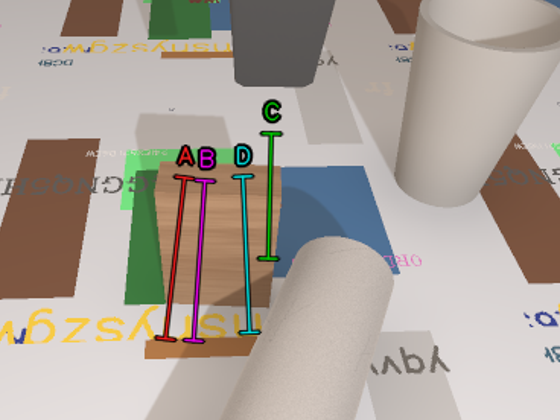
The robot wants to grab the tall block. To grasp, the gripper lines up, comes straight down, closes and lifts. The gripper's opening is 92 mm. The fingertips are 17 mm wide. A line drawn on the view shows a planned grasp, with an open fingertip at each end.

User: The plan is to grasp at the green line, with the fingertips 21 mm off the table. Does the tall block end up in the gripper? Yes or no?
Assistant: No
